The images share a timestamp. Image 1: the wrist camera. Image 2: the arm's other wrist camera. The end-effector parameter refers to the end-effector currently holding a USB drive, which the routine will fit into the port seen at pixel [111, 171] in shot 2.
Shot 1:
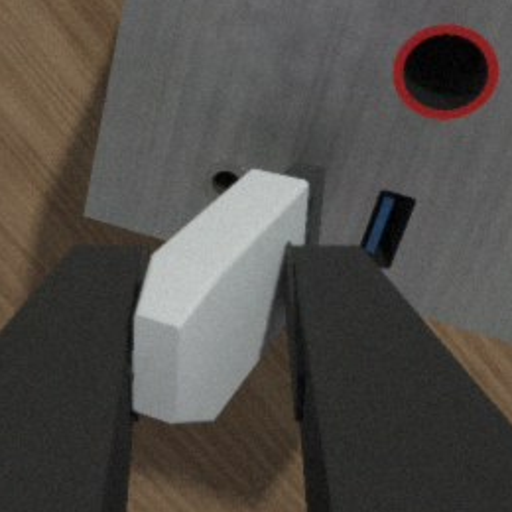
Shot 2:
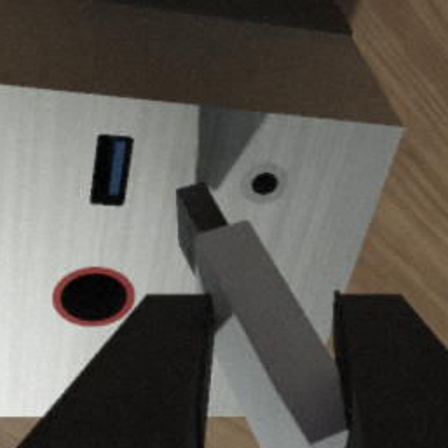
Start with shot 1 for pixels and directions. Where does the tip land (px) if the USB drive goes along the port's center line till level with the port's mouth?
(310, 187)
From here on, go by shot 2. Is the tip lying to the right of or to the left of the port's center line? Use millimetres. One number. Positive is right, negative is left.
11.1
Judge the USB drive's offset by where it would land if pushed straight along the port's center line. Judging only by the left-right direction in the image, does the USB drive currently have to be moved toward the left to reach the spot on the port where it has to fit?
Yes
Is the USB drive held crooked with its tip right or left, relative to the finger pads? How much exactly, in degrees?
Left, 25°
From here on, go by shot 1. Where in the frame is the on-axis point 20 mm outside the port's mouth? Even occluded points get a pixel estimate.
(382, 317)
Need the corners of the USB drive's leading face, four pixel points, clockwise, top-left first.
(295, 160), (326, 167), (319, 246), (288, 239)
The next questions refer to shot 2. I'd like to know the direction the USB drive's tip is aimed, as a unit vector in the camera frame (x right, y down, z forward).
[-0.42, -0.63, 0.66]
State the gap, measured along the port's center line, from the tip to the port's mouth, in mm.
4.6 mm
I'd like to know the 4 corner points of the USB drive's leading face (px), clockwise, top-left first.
(175, 188), (204, 180), (205, 236), (177, 244)
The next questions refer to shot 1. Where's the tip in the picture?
(307, 204)
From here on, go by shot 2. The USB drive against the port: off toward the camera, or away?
away
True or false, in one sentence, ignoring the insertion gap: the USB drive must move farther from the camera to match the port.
False, it must not move farther from the camera.
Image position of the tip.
(190, 213)
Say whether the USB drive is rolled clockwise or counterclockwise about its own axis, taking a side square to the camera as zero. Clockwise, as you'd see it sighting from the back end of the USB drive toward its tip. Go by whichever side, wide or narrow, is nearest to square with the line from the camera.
Clockwise
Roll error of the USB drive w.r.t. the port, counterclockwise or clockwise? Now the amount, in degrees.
Counterclockwise, 12°
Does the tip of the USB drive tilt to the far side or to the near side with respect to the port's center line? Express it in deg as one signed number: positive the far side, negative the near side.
-7
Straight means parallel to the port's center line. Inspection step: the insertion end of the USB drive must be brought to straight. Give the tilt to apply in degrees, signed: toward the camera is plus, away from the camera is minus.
-7°
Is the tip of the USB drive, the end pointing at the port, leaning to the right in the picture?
No
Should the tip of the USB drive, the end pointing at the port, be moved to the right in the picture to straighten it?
Yes
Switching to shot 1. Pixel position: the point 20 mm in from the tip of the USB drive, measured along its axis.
(251, 265)
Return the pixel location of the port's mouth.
(385, 230)
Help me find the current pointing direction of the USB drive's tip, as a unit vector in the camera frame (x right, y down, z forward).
[0.42, -0.29, 0.86]
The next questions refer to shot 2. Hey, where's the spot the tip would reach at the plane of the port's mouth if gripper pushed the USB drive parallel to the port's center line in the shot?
(187, 195)
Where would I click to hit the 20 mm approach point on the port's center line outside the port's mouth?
(114, 259)
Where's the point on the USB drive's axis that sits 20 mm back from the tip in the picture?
(243, 310)
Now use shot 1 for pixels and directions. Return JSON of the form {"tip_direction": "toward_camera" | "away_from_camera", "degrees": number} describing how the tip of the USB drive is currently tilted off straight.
{"tip_direction": "away_from_camera", "degrees": 7}
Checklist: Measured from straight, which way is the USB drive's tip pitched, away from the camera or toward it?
The tip is pitched 7° away from the camera.
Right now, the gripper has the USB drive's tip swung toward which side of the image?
Right
